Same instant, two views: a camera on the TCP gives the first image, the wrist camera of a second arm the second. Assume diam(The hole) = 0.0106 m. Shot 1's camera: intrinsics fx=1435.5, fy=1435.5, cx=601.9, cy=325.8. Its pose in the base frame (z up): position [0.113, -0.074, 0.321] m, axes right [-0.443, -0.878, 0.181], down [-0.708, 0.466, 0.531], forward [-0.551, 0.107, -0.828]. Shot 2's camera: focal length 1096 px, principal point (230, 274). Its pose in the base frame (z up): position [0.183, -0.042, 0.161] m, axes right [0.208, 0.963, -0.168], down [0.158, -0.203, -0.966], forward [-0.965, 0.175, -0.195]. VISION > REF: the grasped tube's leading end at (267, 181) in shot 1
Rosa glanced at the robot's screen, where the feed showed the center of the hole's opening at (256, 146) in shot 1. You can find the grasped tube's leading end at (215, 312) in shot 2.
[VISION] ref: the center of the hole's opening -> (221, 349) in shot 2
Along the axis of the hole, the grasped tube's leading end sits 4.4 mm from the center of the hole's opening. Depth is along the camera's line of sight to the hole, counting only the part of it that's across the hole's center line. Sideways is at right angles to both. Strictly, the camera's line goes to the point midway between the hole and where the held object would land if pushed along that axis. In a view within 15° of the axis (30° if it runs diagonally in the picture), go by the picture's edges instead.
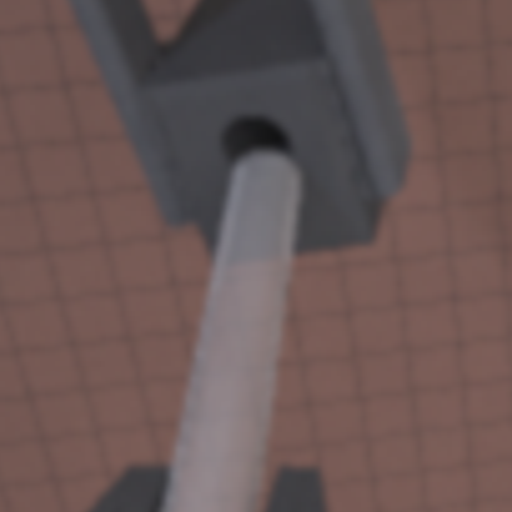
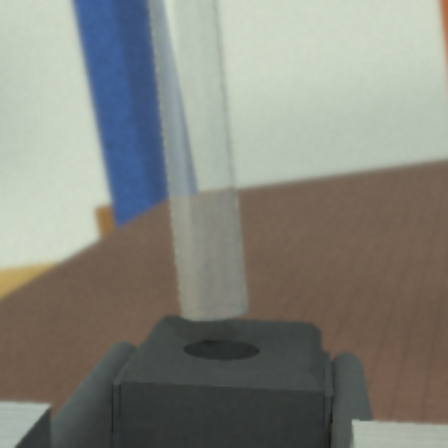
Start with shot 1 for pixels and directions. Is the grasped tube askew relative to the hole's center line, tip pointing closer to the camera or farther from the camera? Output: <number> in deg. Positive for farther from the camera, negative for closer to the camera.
4

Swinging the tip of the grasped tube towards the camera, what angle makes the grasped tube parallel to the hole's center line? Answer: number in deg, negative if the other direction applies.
4

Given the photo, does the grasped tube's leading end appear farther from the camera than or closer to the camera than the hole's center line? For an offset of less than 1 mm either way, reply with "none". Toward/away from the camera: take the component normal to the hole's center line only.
Farther

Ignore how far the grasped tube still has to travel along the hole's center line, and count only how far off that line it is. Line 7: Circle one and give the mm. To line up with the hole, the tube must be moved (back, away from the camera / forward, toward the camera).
Forward, toward the camera, 2.1 mm

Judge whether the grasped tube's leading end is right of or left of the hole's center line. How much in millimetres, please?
3.3 mm right

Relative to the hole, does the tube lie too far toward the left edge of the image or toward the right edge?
It lies too far toward the right edge.

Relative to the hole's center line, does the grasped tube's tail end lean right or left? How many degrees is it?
6° right

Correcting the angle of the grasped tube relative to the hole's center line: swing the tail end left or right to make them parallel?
Left

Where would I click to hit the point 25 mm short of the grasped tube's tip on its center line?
(251, 270)

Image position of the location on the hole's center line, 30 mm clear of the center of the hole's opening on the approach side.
(209, 255)

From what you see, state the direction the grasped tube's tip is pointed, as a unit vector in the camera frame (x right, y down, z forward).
[-0.11, -0.56, 0.82]

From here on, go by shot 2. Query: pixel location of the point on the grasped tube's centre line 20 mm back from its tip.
(201, 172)

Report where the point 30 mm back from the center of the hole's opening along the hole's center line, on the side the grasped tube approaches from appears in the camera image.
(228, 132)

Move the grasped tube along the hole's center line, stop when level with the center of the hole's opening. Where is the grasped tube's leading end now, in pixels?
(214, 342)

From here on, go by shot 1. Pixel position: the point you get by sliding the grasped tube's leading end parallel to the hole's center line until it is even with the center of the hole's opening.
(273, 166)
